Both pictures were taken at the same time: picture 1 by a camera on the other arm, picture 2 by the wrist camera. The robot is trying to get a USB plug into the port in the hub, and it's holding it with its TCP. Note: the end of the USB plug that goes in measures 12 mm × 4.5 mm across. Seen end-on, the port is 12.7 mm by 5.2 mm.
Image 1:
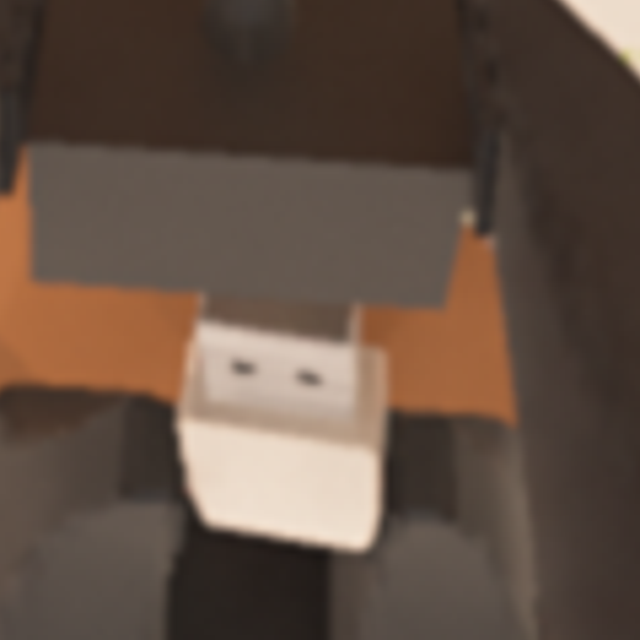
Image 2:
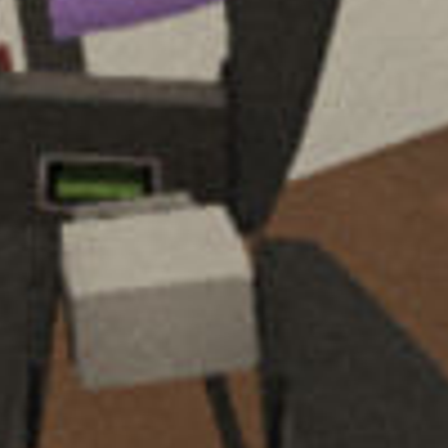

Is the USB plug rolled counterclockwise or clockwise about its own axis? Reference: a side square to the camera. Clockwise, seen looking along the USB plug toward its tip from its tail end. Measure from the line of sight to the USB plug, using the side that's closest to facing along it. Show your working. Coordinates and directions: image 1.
Across its tip, its midline runs from (201,294) to (353,317)
Square to the camera, that would run from (199,311) to (353,300)
So it's rolled about 13° counterclockwise
=> counterclockwise

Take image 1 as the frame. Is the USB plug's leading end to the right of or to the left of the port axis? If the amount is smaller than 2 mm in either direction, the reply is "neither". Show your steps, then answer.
Tip at (276,306), port at (235,165)
Gap along the axis ≈ 16.8 mm
Pushed straight in, it lands at (292,176)
Its miss has a component of 58.0 px right
Scale that way ≈ 13.9 px/mm
Offset = 58.0 / 13.9 = 4.2 mm
=> right

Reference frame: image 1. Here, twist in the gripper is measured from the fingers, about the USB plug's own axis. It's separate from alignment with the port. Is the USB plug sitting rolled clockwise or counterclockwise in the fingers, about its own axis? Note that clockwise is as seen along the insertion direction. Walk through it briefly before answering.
Across its tip, its midline runs from (201,294) to (353,317)
Square in the fingers, that would run from (199,305) to (354,306)
So it's rolled about 8° counterclockwise
=> counterclockwise

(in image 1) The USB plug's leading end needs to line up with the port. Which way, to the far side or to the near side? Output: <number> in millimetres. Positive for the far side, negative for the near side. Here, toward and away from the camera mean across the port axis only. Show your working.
Image 1: tip at (276,306), port at (235,165)
Image 2: tip at (132,219), port at (99,184)
Let g be the gap along the axis, d the offset away from image 1's camera, and s the offset to the right in image 1
s ≈ 4.2 mm
In image 1 it looks 9.5 mm out along the axis: 0.55 g - 0.83 d + 0.02 s = 9.5
In image 2 it looks 2.9 mm out along the axis: 0.23 g + 0.95 d - 0.21 s = 2.9
Solving: g = 16.9 mm, d = -0.1 mm
=> 0.1

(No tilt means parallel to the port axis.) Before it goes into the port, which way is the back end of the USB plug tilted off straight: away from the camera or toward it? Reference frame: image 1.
The back end is tilted 2° away from the camera.

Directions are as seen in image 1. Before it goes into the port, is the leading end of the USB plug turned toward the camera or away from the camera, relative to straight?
toward

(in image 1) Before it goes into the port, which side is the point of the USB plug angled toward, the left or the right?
It's angled toward the left.

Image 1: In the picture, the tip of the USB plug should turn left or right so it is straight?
right

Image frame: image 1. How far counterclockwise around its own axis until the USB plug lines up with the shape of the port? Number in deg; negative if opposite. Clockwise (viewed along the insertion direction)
-8

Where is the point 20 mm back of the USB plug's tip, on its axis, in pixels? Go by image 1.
(286,430)

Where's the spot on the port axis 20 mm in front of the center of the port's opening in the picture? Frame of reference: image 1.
(221,317)

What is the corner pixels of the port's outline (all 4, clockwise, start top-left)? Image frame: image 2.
(44,158), (155,163), (153,209), (42,204)

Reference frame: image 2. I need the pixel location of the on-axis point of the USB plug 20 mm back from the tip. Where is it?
(153,288)

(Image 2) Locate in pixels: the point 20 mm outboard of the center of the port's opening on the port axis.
(90,231)

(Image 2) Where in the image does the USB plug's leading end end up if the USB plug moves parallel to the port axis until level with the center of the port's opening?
(135,181)

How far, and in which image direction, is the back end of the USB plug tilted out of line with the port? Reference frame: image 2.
6° to the right

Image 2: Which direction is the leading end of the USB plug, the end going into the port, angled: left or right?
left
